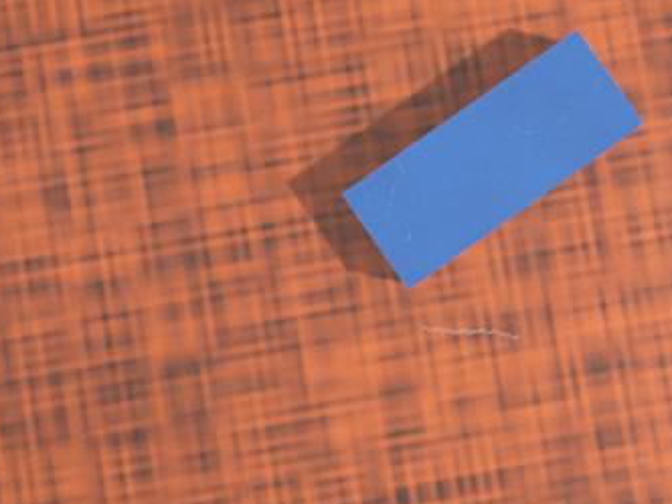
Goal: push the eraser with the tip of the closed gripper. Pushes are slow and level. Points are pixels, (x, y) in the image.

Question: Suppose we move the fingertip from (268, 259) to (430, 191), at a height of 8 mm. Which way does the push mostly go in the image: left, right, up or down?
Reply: right

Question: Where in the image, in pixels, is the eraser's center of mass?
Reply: (494, 160)

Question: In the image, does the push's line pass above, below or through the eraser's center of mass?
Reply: Through it

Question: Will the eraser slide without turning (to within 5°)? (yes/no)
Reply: yes
